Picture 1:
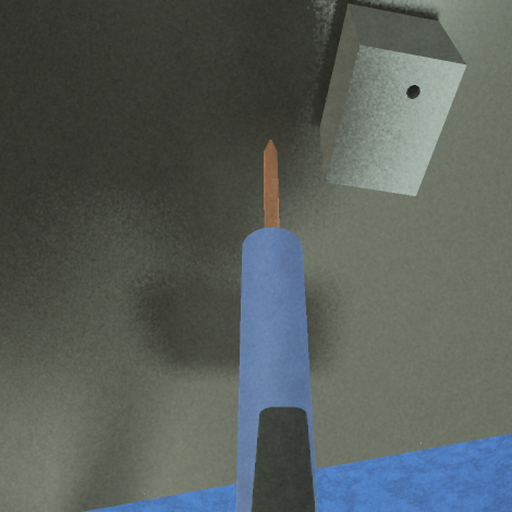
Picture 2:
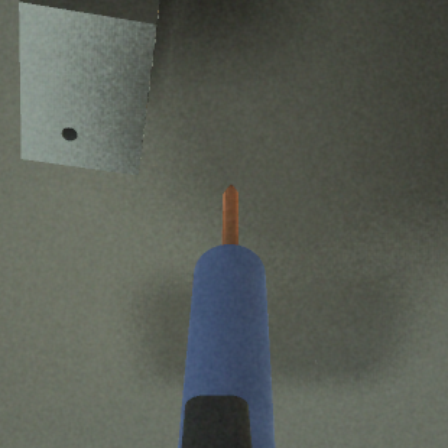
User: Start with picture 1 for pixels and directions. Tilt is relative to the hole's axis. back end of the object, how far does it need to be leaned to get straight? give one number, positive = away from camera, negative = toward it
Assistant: -11°
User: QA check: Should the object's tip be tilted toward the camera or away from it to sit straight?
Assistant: The tip should be tilted 11° away from the camera.
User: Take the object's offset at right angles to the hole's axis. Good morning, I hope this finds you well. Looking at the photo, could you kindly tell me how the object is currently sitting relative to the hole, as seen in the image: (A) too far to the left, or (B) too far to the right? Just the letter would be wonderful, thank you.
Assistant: A
